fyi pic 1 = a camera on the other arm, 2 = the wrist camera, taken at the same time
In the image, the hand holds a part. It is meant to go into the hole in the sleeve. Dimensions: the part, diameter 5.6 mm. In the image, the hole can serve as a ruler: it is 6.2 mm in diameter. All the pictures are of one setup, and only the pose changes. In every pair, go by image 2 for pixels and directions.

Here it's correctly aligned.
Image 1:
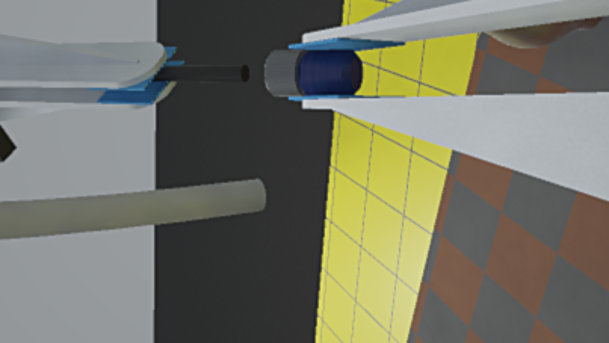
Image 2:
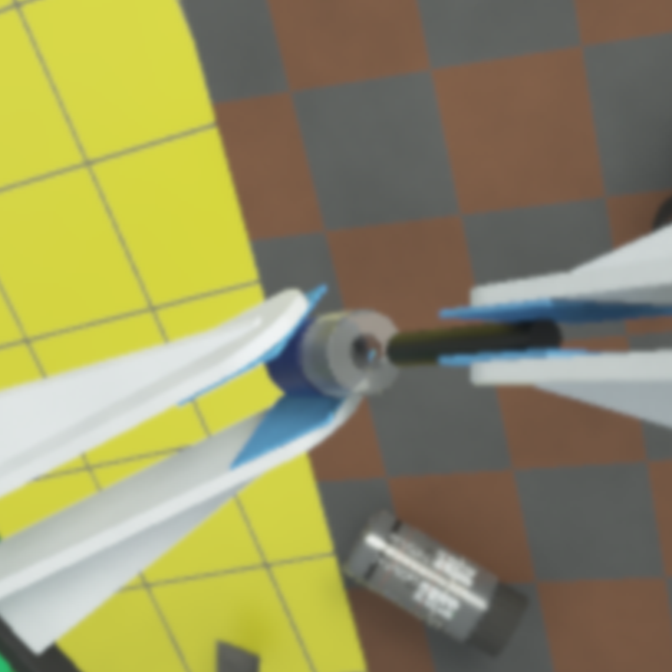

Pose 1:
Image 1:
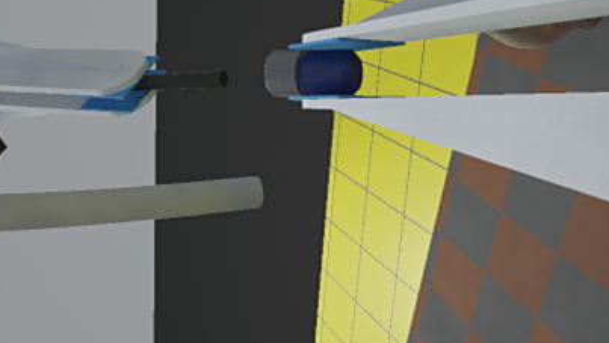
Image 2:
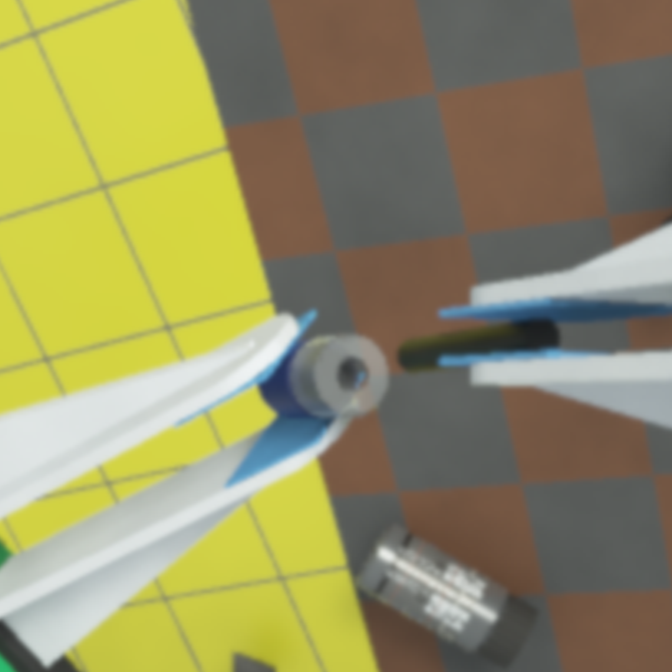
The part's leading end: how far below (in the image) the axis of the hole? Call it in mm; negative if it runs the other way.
-2.3

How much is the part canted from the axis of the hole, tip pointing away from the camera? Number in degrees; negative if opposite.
2
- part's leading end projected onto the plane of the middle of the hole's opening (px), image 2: (354, 361)
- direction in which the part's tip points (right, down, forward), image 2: [-0.47, 0.02, 0.88]

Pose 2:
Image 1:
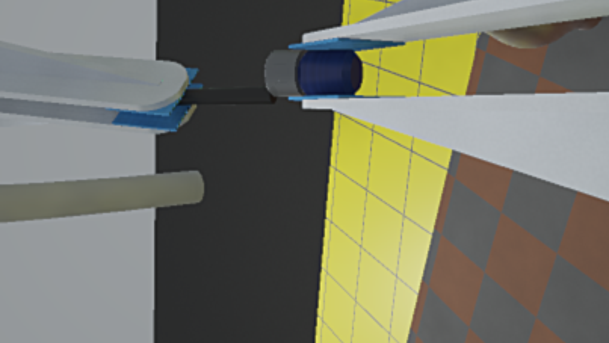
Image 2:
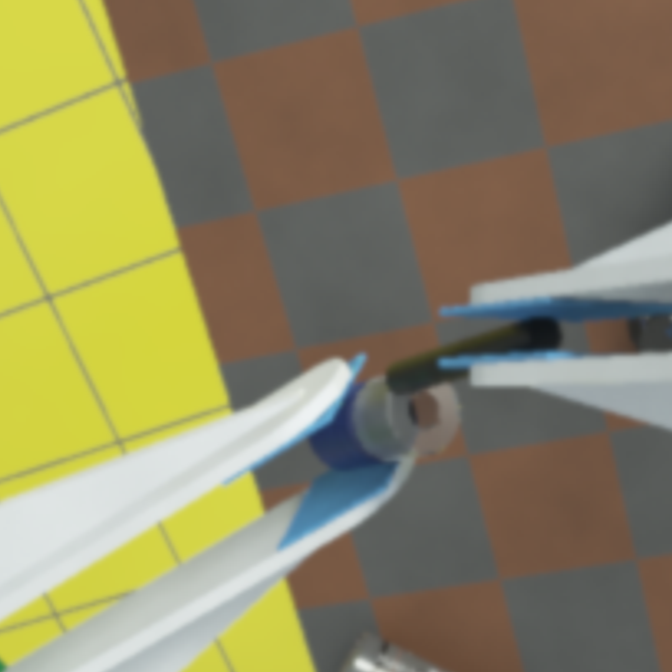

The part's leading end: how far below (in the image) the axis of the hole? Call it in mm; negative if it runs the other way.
-5.9

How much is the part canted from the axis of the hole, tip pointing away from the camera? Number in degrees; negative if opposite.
3
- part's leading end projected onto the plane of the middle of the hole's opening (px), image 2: (399, 378)
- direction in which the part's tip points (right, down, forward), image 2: [-0.52, 0.13, 0.84]

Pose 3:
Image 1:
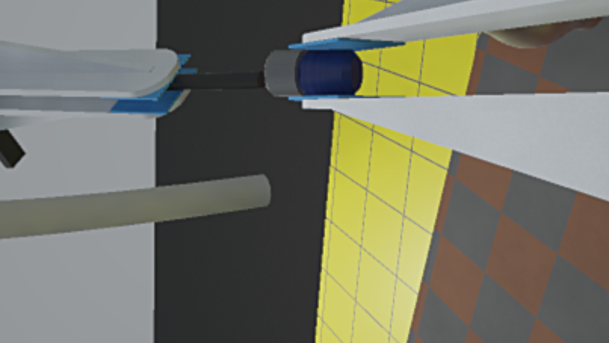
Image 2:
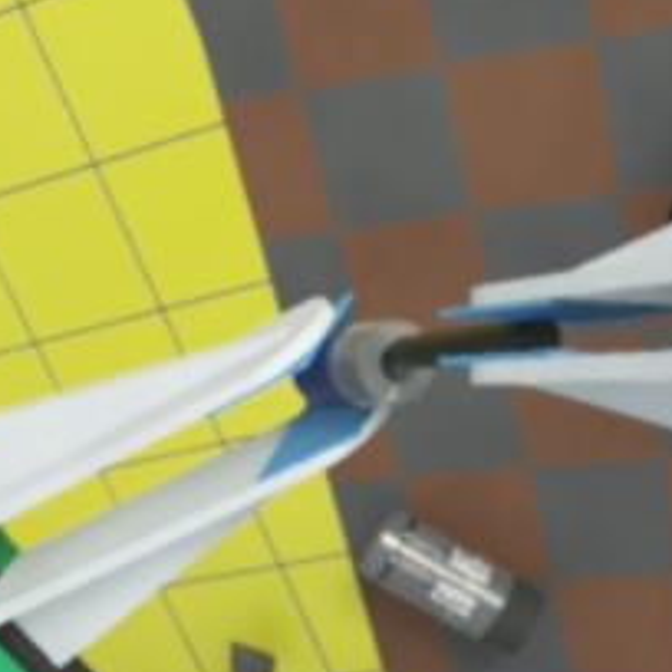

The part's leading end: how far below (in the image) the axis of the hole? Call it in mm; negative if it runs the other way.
-1.4

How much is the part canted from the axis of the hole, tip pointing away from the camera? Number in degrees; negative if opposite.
1
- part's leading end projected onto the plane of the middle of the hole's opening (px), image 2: (389, 354)
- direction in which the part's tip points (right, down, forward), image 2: [-0.51, 0.01, 0.86]

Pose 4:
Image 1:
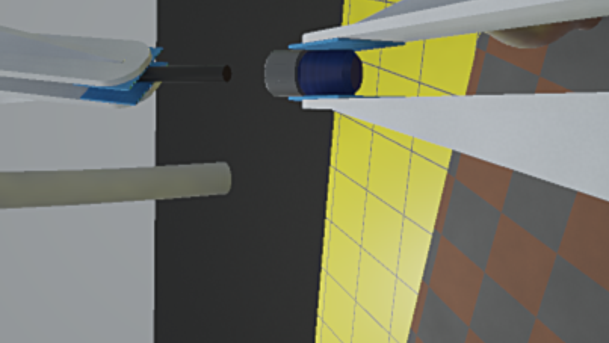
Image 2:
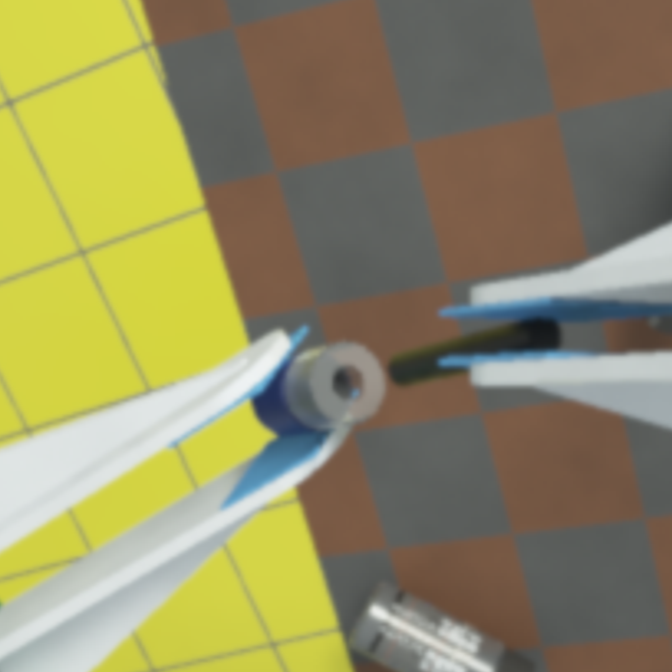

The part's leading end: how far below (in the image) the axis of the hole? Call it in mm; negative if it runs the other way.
-0.1

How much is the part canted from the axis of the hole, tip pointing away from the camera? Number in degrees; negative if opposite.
0
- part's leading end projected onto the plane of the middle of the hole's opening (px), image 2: (350, 382)
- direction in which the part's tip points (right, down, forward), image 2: [-0.51, 0.09, 0.85]

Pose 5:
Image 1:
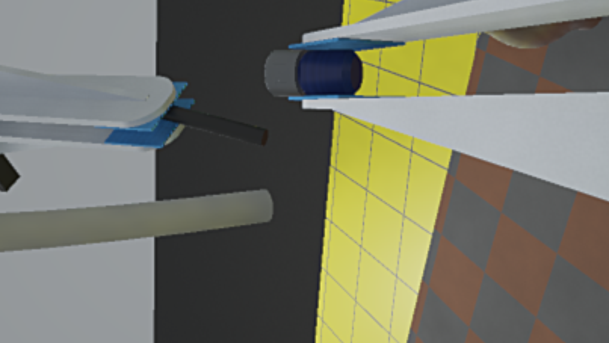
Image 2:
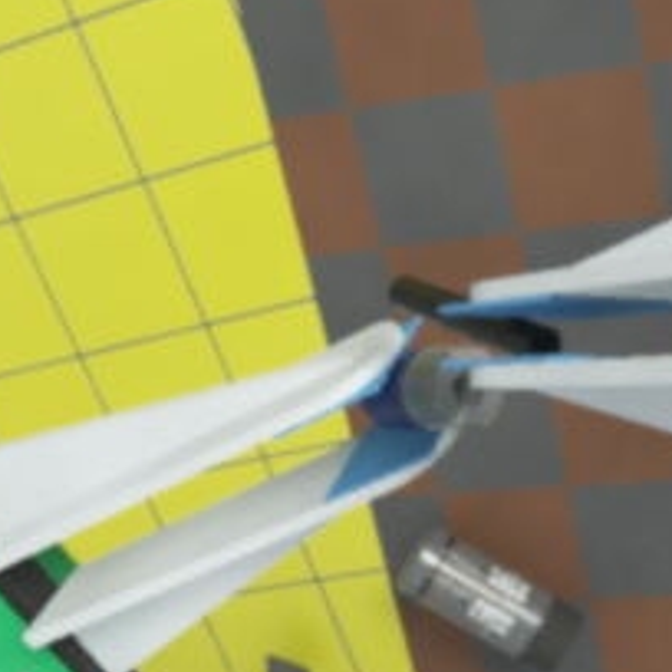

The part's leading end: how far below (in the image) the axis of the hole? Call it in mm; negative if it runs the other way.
-16.1
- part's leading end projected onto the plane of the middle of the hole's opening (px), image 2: (395, 294)
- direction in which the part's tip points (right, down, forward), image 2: [-0.51, -0.27, 0.82]
